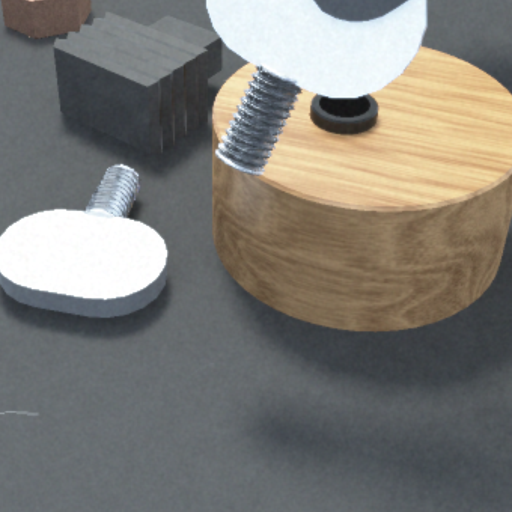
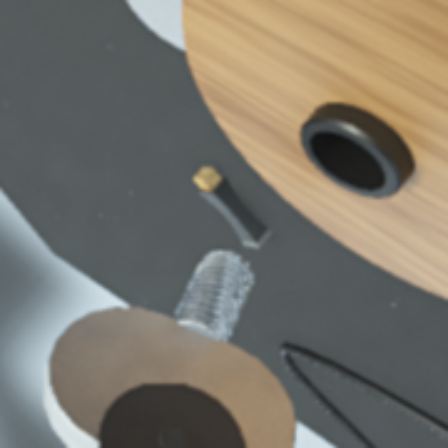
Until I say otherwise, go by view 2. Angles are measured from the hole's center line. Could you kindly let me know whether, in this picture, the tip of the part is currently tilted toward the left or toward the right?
The tip is tilted toward the left.

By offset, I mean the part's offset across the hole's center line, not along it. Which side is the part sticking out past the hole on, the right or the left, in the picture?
left

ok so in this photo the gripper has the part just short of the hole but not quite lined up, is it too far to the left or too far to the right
too far to the left

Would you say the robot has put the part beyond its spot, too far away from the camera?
Yes

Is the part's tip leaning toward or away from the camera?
It's leaning away from the camera.

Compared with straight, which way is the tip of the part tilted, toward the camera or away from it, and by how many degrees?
Away from the camera, 30°

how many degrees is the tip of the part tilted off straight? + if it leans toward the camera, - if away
-30°
